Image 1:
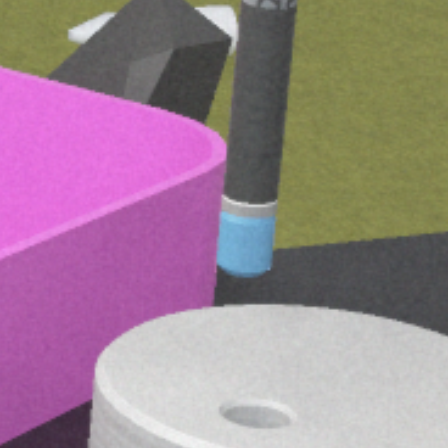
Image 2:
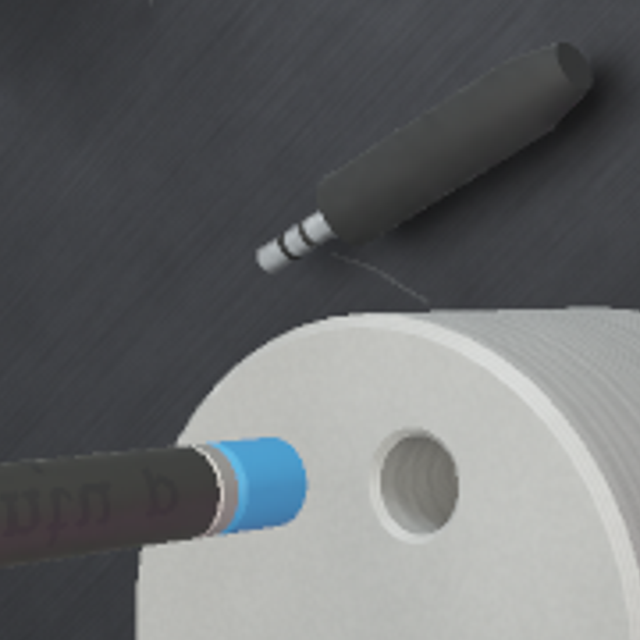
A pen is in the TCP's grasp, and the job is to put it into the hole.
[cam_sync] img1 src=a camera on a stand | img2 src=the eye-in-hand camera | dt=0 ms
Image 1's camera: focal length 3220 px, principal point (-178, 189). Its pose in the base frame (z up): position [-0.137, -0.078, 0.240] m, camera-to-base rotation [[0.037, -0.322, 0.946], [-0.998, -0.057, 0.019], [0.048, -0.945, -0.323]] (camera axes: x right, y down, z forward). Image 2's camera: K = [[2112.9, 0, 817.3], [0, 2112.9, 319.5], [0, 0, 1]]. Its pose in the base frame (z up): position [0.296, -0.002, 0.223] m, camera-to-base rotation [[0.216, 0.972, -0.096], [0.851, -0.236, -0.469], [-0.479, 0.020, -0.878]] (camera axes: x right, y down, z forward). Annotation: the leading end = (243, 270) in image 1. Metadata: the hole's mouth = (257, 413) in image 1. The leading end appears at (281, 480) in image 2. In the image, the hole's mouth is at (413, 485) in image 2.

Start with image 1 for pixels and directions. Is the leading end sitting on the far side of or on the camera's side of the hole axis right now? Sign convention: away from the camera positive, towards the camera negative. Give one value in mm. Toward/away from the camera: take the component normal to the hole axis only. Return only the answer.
-2.1
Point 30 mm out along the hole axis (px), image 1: (278, 212)
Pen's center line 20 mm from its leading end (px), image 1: (256, 132)
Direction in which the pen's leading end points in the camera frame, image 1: [-0.05, 0.95, 0.32]
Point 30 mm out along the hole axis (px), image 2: (177, 518)
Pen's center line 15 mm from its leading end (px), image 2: (146, 497)
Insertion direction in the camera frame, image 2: [0.48, -0.02, 0.88]
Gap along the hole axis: 21.8 mm
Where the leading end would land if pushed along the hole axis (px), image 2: (444, 460)
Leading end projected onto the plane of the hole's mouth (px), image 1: (229, 415)

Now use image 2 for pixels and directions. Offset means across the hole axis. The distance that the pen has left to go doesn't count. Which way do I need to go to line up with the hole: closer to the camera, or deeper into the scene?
Deeper into the scene.

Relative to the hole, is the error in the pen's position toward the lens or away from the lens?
Toward the lens
